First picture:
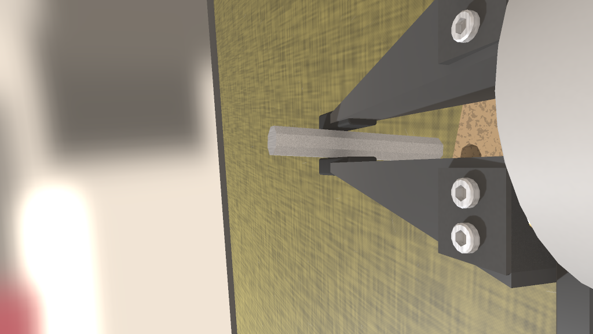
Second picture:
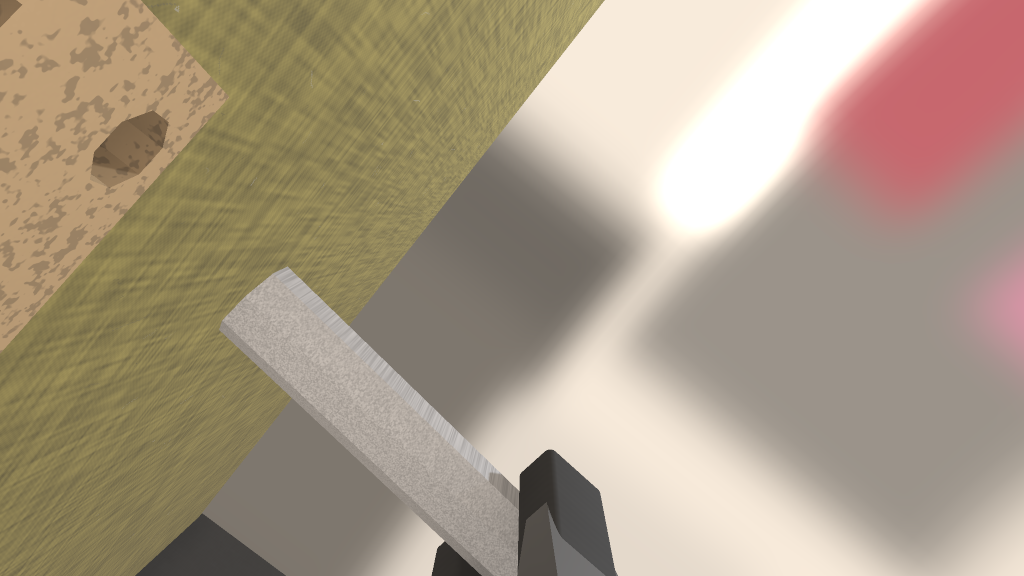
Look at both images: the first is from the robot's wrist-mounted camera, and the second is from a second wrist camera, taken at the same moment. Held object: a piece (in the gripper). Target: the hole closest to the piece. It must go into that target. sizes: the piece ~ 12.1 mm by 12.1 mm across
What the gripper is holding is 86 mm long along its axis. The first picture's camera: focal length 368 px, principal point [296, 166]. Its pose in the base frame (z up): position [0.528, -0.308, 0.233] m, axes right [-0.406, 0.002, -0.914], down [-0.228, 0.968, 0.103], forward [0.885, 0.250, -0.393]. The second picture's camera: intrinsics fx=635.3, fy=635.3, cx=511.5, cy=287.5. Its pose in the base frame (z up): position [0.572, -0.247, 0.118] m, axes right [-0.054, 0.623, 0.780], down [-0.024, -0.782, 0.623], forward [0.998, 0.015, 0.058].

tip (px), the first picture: [434, 150]
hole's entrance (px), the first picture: [470, 156]
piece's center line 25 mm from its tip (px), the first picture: [392, 147]
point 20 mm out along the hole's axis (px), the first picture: [442, 159]
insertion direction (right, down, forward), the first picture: [0.91, -0.10, 0.39]
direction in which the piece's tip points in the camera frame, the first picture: [0.93, 0.03, 0.36]
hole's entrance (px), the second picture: [130, 149]
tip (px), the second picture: [253, 297]
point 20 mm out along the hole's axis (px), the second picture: [241, 236]
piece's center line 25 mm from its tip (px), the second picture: [377, 415]
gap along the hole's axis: 27.1 mm
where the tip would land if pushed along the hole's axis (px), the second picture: [102, 180]
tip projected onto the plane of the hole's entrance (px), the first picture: [473, 145]
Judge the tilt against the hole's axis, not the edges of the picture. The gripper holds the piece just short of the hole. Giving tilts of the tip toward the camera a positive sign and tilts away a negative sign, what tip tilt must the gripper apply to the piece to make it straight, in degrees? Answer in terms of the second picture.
-5°
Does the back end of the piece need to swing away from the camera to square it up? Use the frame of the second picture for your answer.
No
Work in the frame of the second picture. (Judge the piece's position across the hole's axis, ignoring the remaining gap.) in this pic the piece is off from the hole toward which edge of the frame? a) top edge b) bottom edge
b
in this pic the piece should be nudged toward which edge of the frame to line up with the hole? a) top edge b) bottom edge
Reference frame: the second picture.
a
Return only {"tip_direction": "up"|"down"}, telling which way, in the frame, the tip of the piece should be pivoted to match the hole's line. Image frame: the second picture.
{"tip_direction": "down"}
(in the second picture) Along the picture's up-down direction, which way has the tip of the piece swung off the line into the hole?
Upward
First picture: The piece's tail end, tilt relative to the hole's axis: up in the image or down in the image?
up
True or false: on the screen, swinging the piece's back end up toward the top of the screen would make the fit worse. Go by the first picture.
True
